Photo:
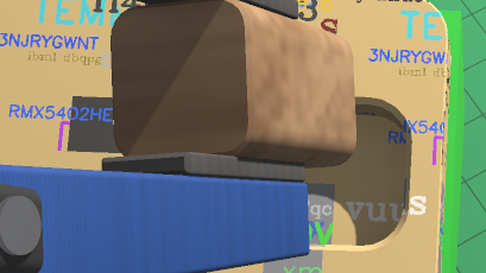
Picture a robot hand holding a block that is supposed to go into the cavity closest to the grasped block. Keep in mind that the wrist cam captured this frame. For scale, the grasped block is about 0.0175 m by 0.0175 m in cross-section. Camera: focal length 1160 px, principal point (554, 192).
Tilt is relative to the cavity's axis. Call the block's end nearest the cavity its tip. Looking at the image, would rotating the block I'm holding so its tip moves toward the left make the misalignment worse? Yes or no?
No

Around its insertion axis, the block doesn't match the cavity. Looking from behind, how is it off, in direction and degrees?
Counter-clockwise by 4°

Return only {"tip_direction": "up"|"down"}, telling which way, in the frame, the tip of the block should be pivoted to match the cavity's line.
{"tip_direction": "down"}

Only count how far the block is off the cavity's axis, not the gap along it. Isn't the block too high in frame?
Yes

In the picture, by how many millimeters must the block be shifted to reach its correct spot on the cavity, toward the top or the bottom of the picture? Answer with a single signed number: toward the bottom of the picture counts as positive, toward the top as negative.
+2.3 mm
